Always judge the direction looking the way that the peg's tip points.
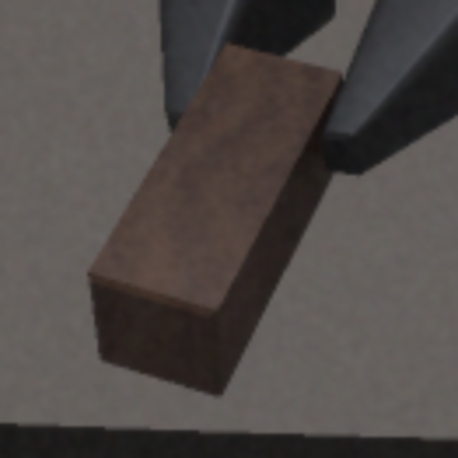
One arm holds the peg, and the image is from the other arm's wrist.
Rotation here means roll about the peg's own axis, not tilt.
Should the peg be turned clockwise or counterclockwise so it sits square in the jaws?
Clockwise

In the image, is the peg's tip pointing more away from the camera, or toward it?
Toward
